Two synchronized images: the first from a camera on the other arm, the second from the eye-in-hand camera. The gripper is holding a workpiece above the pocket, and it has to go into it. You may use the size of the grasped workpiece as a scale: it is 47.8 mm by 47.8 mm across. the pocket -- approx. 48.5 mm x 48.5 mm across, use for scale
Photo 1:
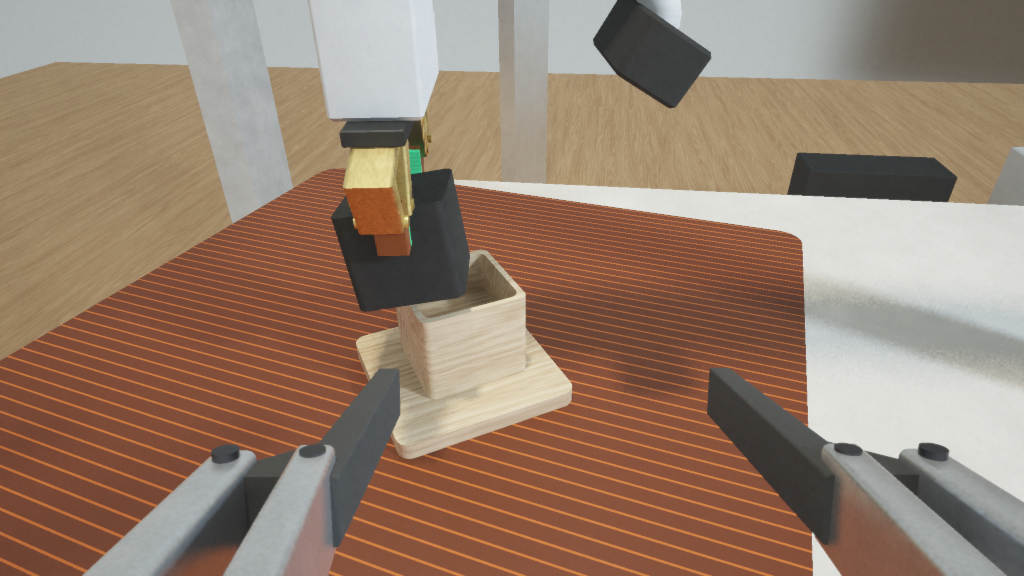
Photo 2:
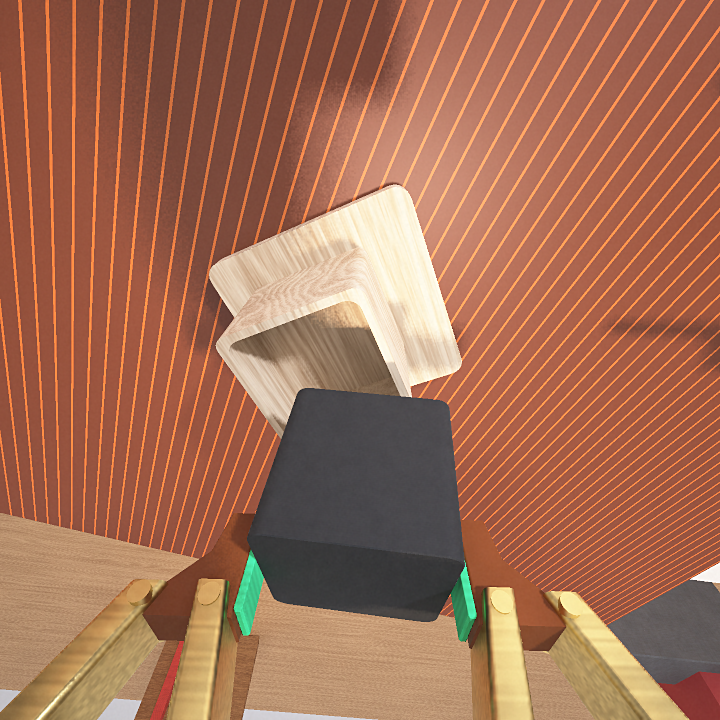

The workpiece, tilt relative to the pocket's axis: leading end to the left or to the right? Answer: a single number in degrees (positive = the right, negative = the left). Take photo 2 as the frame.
4
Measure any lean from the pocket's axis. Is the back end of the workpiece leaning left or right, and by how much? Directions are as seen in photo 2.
Left, 4°
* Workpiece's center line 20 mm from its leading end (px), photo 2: [364, 494]
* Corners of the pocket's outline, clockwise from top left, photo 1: [396, 271], [482, 251], [520, 294], [425, 319]
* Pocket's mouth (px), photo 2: [319, 379]
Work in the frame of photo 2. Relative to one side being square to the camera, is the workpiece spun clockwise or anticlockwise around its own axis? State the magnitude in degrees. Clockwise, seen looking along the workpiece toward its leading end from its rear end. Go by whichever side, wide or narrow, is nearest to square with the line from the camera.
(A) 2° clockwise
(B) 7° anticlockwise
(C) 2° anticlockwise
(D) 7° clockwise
C
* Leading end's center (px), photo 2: [370, 440]
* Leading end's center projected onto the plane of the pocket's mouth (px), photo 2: [370, 415]
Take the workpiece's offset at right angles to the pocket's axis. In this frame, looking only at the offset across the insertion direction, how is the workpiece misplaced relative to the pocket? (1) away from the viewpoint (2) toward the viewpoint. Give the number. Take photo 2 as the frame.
1
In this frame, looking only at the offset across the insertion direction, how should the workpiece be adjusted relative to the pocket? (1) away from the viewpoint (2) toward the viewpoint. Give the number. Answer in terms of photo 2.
2
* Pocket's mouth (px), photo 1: [456, 282]
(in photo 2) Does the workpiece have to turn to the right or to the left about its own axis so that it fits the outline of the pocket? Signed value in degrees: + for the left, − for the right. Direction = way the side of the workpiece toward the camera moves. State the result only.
24
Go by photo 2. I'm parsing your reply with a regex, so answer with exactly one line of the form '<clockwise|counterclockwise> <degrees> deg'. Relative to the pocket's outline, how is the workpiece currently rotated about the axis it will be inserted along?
clockwise 24 deg
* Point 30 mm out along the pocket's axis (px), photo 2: [306, 441]
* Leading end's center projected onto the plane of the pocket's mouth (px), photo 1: [420, 304]
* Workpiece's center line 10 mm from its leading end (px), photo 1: [413, 261]
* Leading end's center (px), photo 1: [418, 280]
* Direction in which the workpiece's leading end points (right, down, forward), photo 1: [0.16, 0.88, 0.45]
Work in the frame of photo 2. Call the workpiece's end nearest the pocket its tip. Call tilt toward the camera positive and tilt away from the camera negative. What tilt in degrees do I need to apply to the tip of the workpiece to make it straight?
-9°
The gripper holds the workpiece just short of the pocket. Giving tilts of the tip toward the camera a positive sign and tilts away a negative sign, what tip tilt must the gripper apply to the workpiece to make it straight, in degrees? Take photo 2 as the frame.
-9°
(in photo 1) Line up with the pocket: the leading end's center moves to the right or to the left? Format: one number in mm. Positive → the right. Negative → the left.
18
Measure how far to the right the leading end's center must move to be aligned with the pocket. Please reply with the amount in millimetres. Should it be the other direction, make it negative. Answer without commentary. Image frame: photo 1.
18
